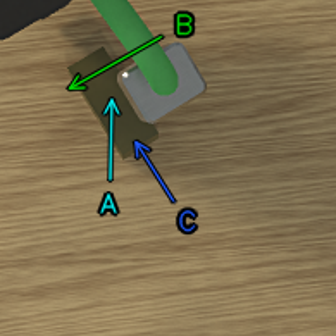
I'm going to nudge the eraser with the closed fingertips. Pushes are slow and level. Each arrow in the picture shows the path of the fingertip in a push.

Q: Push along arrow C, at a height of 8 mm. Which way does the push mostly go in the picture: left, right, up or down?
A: up

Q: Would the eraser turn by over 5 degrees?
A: No
